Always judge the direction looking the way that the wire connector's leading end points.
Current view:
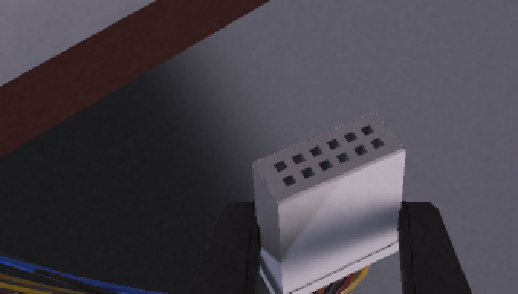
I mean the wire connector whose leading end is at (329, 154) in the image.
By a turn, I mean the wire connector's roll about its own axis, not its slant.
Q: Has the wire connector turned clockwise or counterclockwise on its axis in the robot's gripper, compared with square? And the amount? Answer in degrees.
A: clockwise, 28.5°

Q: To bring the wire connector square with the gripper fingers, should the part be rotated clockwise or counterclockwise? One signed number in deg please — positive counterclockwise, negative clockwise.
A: 28.5
